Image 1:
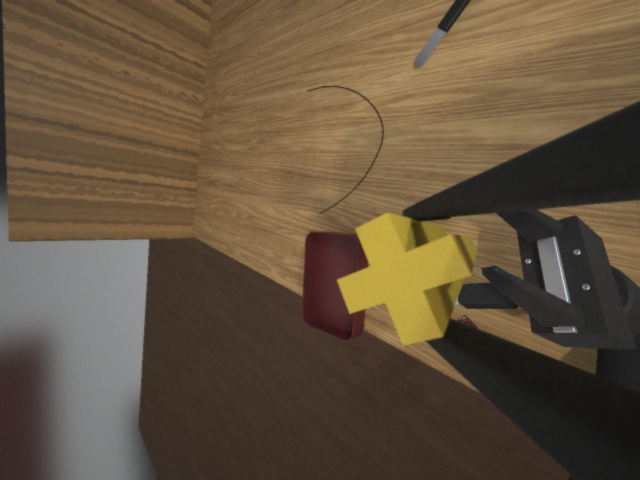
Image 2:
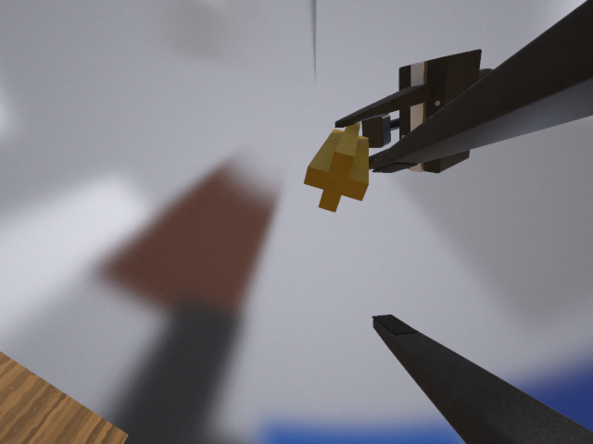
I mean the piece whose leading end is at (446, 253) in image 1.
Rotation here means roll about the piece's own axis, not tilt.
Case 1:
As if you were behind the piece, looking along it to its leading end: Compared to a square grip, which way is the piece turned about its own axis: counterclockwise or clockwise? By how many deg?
Counterclockwise, 24°

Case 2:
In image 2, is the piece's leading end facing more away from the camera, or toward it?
Toward
